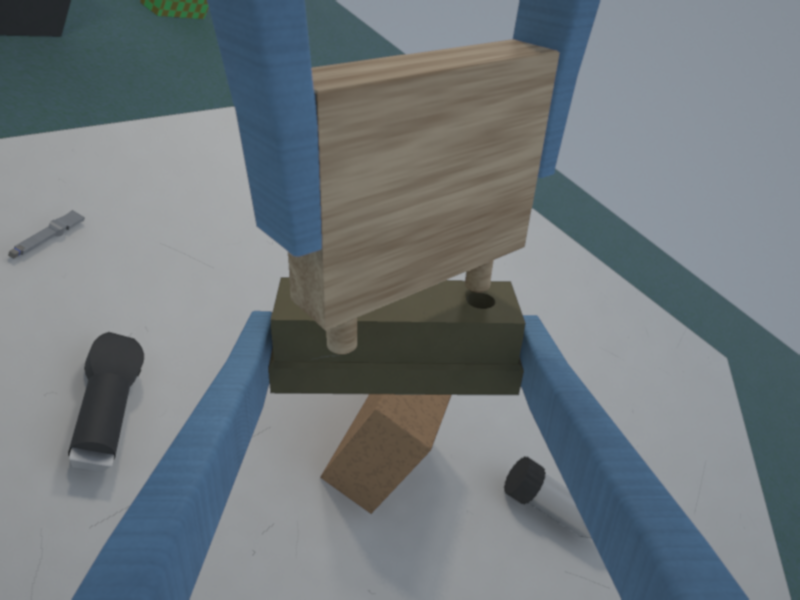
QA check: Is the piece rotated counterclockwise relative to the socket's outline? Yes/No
Yes
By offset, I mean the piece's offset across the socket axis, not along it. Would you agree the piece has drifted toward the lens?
Yes
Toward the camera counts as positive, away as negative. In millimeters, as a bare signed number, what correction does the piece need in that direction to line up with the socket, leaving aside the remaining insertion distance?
-8.5
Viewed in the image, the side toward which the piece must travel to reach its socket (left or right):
Left
